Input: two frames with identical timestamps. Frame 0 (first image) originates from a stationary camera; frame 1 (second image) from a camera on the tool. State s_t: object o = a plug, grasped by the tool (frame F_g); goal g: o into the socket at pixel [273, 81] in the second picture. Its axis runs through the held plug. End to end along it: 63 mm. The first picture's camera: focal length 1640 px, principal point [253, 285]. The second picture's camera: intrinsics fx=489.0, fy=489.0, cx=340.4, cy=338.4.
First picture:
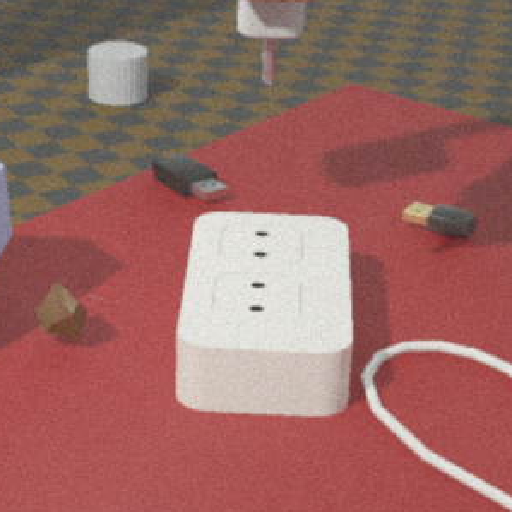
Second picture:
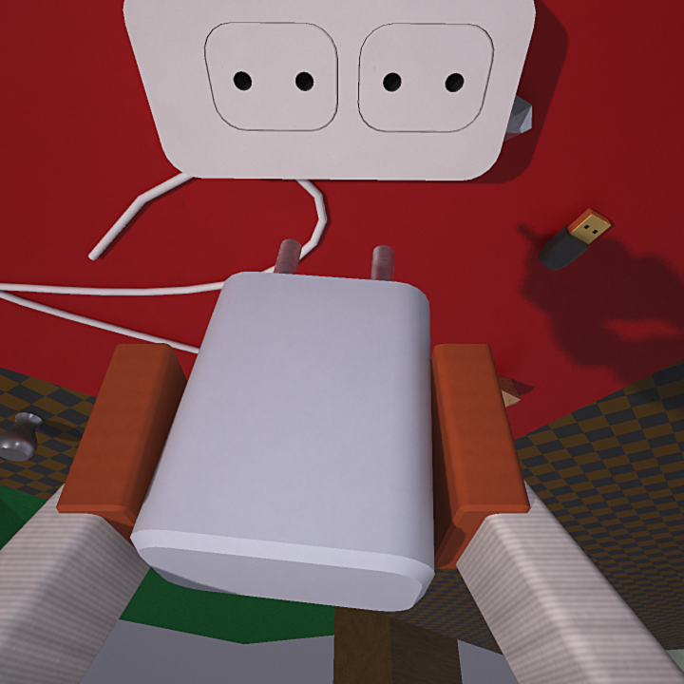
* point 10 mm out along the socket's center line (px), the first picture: [258, 271]
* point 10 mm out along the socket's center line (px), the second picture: [269, 96]
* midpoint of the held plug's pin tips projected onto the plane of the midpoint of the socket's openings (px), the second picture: [343, 83]
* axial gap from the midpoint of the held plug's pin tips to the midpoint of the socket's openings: 77.8 mm
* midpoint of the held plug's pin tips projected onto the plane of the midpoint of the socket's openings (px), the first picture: [260, 271]
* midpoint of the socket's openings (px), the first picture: [257, 296]
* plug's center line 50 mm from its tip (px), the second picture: [299, 479]
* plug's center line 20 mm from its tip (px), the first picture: [271, 17]
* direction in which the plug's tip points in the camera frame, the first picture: [-0.03, 0.86, 0.51]
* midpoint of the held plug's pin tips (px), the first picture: [269, 71]
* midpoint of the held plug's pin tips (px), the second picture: [337, 248]

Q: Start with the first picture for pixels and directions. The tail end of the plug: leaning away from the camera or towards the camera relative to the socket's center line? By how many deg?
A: towards, 5°

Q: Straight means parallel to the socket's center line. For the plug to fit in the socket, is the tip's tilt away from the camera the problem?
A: Yes
